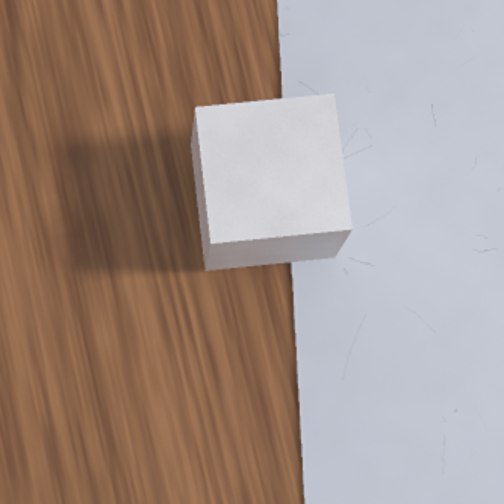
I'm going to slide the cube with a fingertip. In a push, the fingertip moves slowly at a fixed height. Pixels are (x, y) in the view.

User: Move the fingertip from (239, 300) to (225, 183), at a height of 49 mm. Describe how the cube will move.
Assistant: It slides, and turns clockwise by about 30° (seen from above).
